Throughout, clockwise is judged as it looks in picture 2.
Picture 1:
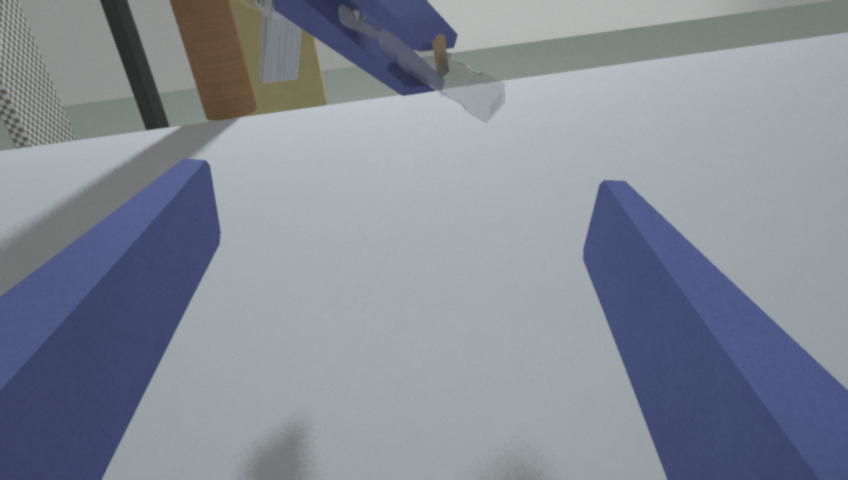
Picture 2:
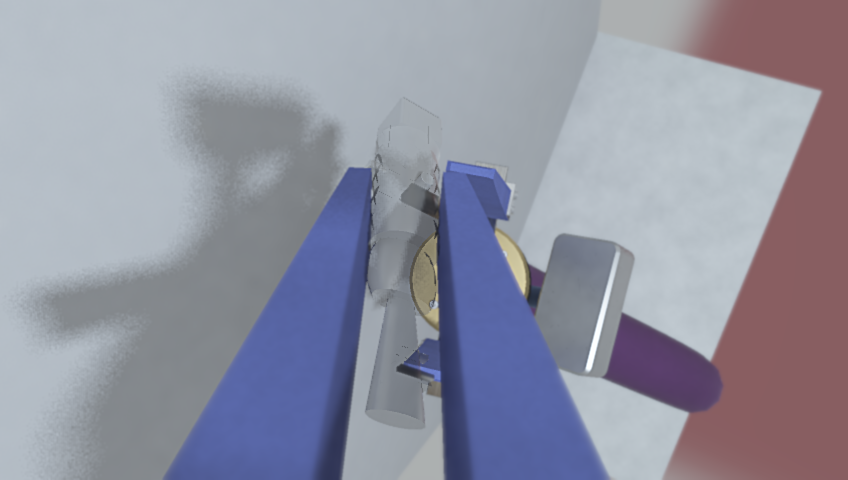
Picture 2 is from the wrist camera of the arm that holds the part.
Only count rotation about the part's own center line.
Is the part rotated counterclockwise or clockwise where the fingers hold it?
clockwise
